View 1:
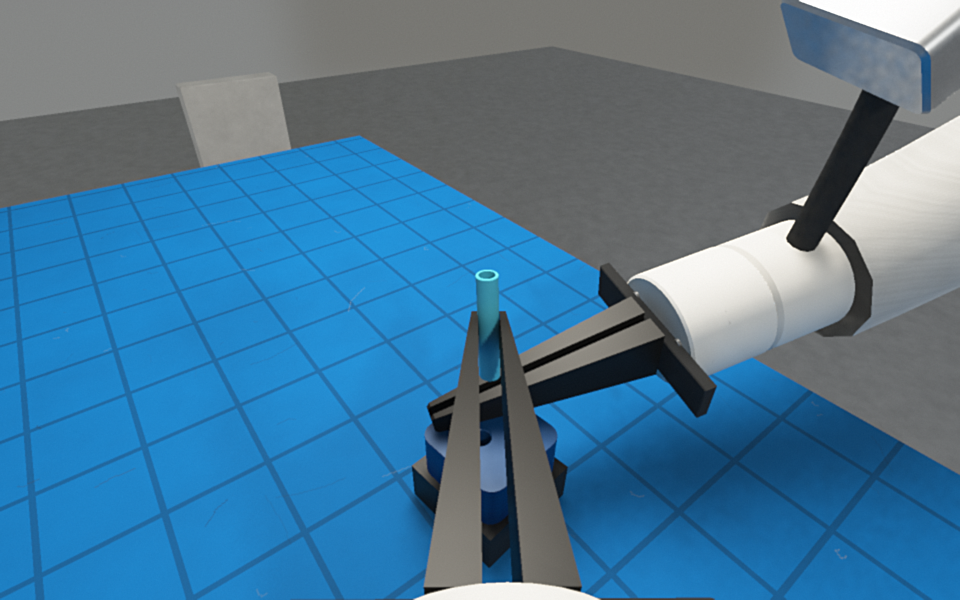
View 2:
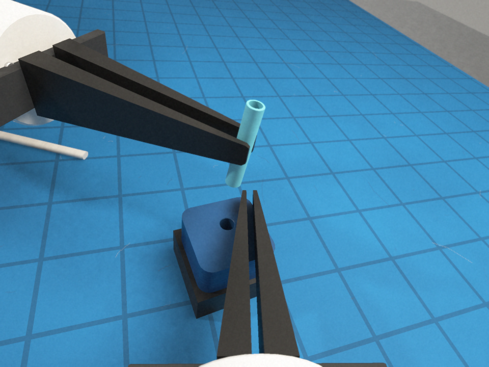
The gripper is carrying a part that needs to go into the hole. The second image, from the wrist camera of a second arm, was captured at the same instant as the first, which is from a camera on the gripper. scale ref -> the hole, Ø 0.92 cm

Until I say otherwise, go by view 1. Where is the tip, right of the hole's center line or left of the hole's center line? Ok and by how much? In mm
right, 3.0 mm

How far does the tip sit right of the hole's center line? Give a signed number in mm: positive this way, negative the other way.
3.0

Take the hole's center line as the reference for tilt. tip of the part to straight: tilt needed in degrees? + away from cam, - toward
+4.4°

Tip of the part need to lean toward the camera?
No

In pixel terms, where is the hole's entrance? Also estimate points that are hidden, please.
[481, 437]

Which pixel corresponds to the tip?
[489, 374]

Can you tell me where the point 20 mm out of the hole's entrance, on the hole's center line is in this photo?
[481, 406]

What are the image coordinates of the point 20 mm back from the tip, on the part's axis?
[488, 334]

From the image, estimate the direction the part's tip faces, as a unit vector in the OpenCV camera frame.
[0.03, 0.86, 0.51]

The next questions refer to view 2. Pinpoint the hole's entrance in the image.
[227, 223]

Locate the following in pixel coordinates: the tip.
[233, 181]

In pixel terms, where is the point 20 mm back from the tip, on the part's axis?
[241, 152]

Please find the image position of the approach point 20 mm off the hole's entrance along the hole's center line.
[231, 202]

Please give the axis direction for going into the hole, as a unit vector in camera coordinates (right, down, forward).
[-0.15, 0.71, 0.69]

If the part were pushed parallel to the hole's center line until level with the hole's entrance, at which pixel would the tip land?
[225, 227]

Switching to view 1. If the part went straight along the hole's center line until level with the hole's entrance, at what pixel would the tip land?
[487, 437]
